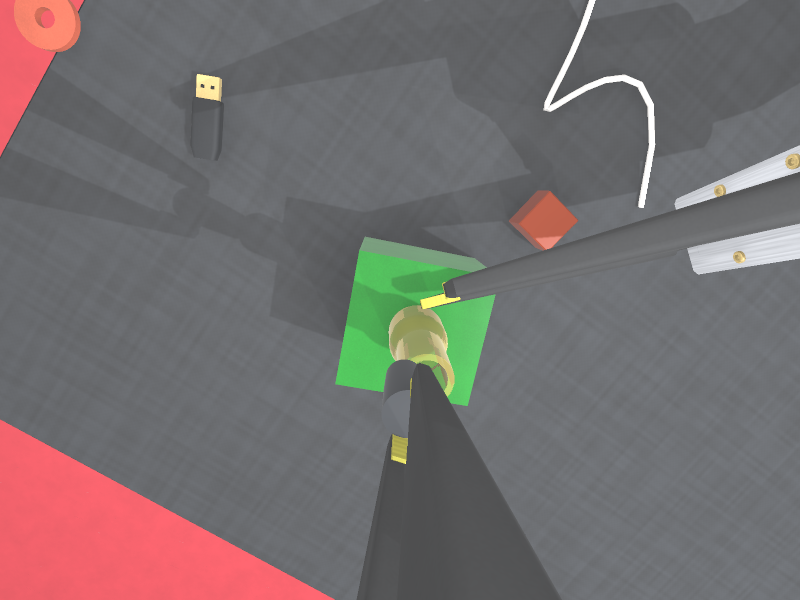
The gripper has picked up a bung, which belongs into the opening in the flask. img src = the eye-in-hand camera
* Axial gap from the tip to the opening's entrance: 3 mm
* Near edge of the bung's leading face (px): (401, 359)
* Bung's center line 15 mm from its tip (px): (405, 394)
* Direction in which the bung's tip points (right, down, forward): [-0.05, -0.23, 0.97]
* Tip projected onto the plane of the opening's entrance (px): (403, 373)
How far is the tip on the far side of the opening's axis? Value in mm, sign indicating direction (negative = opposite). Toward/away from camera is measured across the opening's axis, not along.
-4
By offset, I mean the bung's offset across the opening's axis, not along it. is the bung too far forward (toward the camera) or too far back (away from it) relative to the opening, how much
too far forward, 4 mm
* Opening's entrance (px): (426, 380)
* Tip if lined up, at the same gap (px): (427, 383)
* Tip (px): (404, 376)
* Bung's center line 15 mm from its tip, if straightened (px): (406, 394)
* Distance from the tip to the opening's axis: 9 mm
